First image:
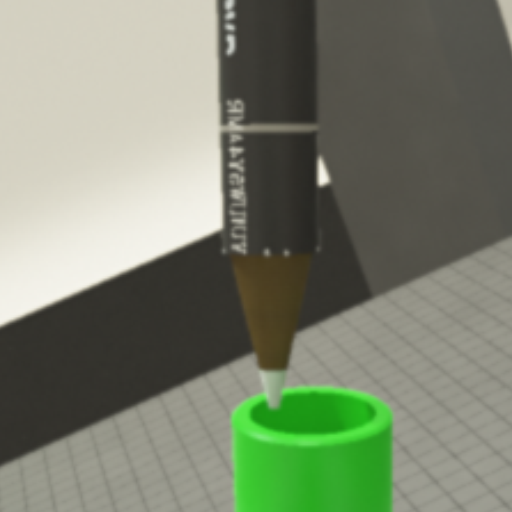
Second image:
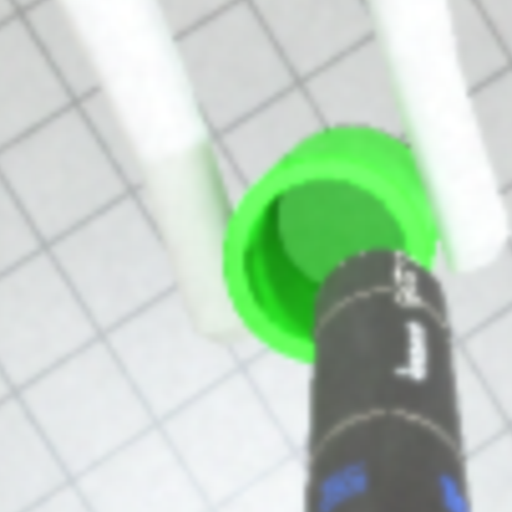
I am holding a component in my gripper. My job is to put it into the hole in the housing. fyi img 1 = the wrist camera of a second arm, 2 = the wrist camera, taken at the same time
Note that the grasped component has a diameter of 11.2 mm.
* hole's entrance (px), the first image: [312, 412]
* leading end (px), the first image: [274, 407]
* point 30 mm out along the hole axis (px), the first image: [309, 156]
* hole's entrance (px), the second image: [326, 261]
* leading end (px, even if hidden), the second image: [379, 261]
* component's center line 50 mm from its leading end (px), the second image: [384, 425]
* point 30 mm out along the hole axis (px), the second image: [306, 298]
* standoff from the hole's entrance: 0 mm
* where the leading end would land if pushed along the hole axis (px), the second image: [379, 260]
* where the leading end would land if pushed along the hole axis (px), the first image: [274, 408]
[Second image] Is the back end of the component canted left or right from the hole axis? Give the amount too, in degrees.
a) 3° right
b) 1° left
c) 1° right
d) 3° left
a
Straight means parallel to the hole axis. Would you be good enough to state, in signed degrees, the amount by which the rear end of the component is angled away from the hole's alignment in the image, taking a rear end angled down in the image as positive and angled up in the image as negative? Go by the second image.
+8°
